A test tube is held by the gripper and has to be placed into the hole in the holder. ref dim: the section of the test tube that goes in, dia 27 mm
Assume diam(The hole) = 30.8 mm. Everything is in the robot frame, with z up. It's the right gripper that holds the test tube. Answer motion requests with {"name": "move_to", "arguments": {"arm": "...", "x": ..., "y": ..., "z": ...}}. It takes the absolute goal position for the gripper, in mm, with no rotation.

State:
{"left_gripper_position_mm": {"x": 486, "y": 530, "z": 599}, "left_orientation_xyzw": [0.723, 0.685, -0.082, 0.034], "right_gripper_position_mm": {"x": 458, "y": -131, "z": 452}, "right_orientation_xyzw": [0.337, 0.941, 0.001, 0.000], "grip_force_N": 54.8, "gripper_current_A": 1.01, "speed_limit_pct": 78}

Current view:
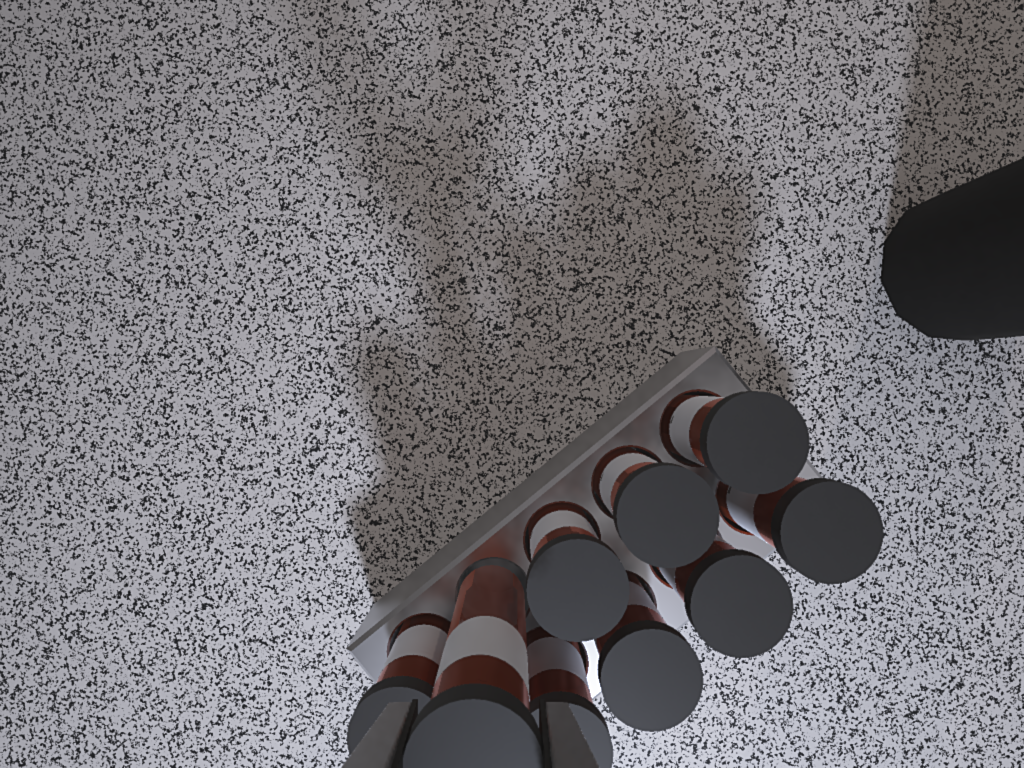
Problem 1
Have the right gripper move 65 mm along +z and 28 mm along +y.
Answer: {"name": "move_to", "arguments": {"arm": "right", "x": 458, "y": -103, "z": 517}}
